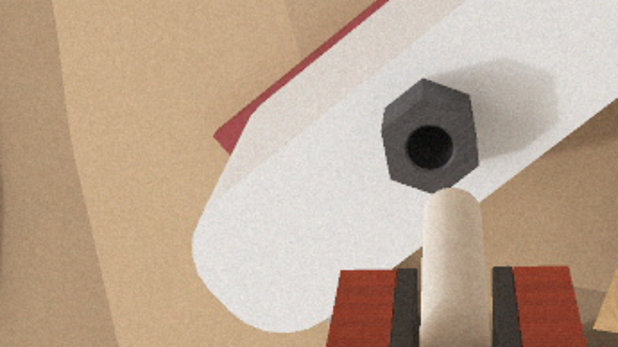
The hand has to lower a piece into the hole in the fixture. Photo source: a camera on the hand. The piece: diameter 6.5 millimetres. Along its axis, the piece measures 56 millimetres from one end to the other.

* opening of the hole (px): [430, 148]
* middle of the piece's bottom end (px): [452, 213]
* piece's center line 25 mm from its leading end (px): [455, 336]
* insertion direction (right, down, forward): [-0.02, -0.29, 0.96]
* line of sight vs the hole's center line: 20°
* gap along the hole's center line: 42.5 mm
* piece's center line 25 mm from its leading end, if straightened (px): [453, 318]
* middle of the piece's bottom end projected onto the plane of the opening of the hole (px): [450, 100]
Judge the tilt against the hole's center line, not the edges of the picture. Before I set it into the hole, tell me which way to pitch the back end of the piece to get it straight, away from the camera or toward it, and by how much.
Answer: Toward the camera by 4°
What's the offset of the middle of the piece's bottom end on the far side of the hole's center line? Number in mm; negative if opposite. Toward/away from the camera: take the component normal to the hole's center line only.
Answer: -7.6
